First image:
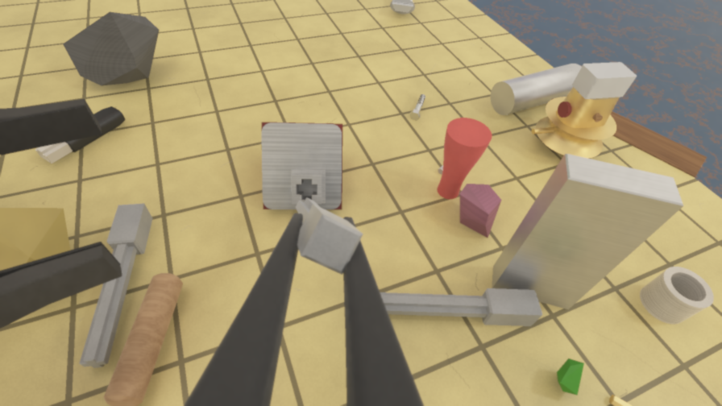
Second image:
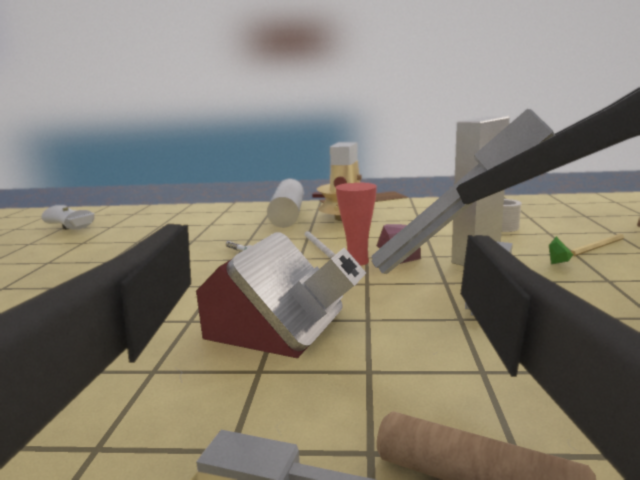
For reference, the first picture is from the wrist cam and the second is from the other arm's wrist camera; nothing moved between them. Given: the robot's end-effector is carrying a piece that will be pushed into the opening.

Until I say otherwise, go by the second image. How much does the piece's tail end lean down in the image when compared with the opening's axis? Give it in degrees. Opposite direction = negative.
-1
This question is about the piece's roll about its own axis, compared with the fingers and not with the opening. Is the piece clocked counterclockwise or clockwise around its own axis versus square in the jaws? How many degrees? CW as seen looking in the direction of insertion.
23° clockwise
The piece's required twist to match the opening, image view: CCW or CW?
CCW
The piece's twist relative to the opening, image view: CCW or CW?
CW
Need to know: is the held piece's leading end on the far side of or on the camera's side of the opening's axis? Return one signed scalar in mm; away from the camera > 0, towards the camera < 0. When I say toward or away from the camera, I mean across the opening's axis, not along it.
0.6
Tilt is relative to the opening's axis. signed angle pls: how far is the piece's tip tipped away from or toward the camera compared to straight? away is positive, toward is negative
-8°
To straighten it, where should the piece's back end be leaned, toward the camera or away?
It should be leaned toward the camera.
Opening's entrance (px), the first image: (306, 189)
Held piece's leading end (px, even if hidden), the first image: (305, 207)
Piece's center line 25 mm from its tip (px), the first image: (310, 214)
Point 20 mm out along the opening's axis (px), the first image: (304, 193)
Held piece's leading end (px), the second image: (378, 265)
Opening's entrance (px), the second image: (349, 266)
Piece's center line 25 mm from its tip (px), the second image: (419, 230)
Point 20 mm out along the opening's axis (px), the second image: (378, 241)
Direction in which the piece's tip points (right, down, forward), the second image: [-0.69, 0.63, 0.36]
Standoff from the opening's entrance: 11.6 mm
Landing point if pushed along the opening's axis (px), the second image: (361, 279)
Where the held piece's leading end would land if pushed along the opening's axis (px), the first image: (307, 204)
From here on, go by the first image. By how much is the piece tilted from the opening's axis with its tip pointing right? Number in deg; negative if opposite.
-8
